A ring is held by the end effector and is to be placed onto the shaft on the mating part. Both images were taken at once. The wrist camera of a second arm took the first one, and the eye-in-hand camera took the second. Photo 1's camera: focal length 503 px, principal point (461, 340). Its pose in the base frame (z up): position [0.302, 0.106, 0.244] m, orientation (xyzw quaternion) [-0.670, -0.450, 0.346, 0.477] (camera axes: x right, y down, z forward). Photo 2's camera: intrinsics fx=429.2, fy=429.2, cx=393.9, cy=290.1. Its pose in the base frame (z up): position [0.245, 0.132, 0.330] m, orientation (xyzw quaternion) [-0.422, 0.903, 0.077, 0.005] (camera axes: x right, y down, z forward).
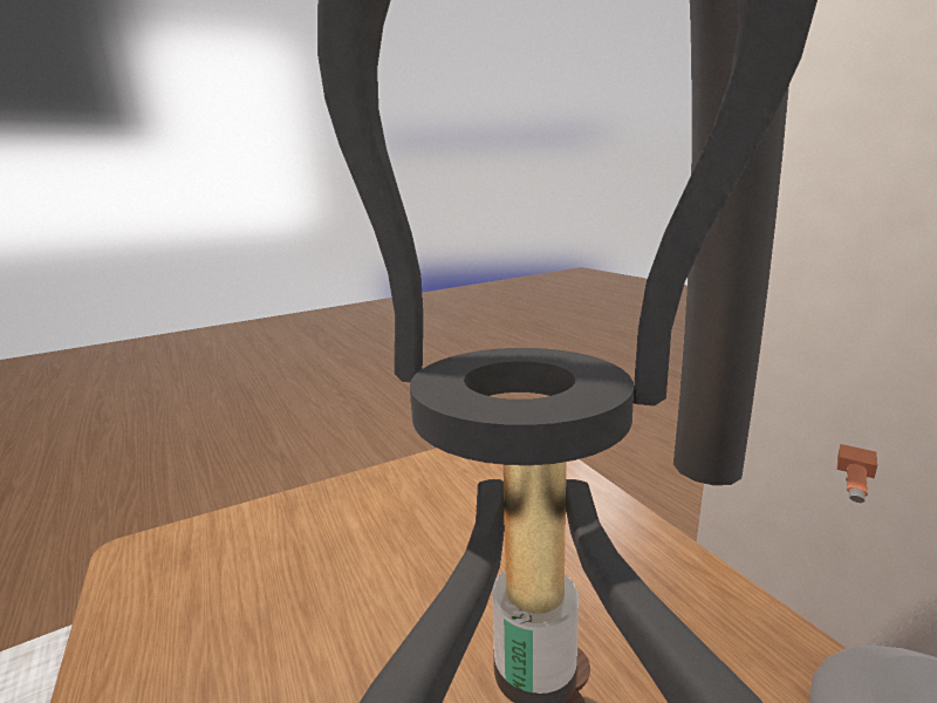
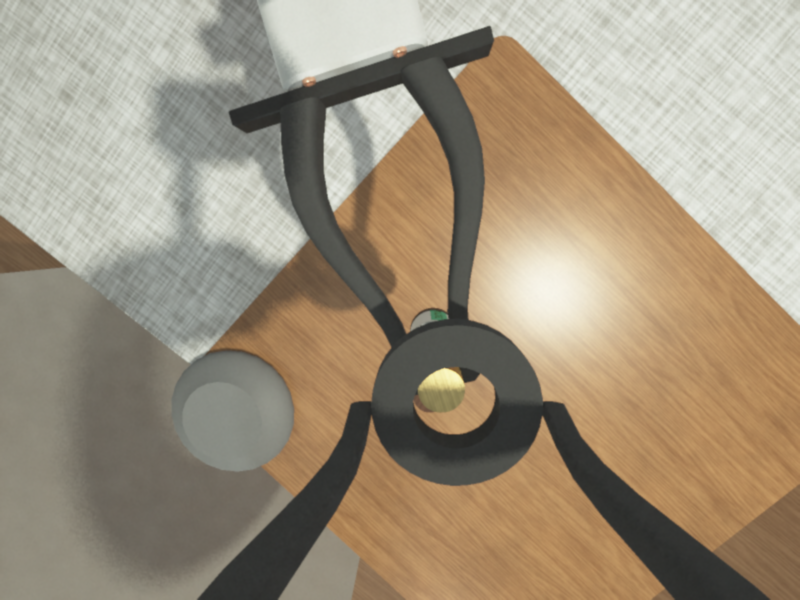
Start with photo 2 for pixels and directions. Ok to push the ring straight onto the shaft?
Yes. It's lined up and straight, so guide it straight on.
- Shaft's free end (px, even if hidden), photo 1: (534, 419)
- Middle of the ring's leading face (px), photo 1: (519, 412)
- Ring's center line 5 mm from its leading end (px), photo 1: (519, 394)
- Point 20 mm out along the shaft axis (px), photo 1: (533, 343)
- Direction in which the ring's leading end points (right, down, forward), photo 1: [0.04, 0.96, 0.26]
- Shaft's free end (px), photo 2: (441, 390)
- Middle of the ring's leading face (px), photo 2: (453, 396)
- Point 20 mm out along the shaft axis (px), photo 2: (445, 417)
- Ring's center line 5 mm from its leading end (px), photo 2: (455, 402)
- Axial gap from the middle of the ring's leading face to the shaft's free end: 0.7 mm
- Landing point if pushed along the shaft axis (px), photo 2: (453, 395)
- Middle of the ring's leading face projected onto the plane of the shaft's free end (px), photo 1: (519, 414)
